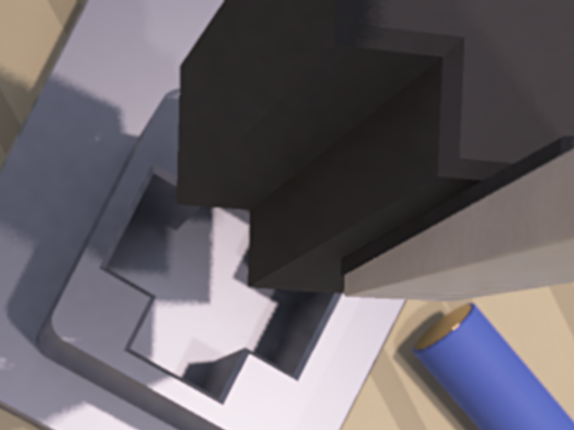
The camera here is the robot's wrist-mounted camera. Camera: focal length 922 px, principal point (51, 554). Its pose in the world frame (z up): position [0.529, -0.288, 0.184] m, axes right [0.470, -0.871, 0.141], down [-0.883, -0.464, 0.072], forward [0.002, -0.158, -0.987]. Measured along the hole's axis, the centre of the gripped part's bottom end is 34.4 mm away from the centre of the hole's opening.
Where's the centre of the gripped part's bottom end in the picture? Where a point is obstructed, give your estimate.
(310, 151)
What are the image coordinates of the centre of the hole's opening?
(226, 274)
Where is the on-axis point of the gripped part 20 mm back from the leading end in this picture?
(390, 85)
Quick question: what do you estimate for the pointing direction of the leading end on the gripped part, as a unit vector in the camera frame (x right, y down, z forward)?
[-0.18, -0.06, 0.98]
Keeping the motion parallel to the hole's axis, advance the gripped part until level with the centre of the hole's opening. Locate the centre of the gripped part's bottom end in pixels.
(225, 223)
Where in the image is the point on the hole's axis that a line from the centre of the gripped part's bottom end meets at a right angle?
(310, 216)
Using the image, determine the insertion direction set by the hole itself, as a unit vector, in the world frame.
[0.00, 0.00, -1.00]
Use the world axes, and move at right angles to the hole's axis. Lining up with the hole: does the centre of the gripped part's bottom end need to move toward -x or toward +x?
-x
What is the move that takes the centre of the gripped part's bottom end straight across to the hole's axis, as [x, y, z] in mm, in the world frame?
[-7.3, -4.3, 0.0]
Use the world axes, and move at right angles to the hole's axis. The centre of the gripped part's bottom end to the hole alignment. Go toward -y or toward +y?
-y
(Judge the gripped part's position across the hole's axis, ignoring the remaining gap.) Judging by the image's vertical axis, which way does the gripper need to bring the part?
Down
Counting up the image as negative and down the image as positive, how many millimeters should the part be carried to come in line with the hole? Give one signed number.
+8 mm
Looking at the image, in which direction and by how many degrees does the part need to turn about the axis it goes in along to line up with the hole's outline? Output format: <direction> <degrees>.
clockwise 26
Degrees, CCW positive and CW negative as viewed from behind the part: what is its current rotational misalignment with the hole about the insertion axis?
26°
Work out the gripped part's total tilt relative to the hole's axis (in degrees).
2
